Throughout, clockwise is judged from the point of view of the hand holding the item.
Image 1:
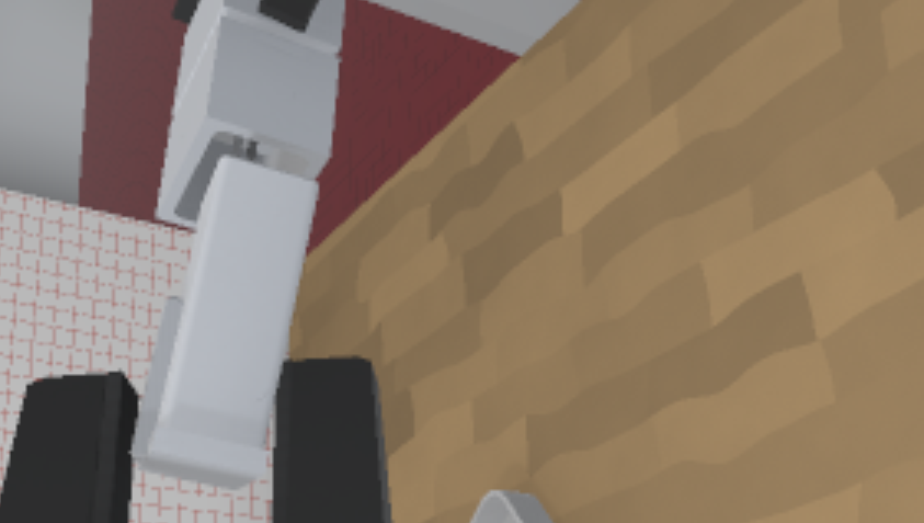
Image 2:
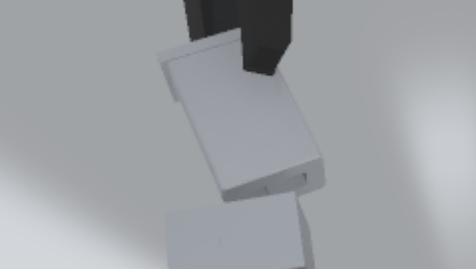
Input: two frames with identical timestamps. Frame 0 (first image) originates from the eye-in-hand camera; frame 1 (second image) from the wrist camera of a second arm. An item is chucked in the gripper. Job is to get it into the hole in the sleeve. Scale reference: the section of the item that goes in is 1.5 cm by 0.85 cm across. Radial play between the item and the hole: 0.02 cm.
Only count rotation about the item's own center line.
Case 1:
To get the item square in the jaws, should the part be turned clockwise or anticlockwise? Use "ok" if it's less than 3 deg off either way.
Anticlockwise
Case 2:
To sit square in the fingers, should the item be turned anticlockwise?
Yes
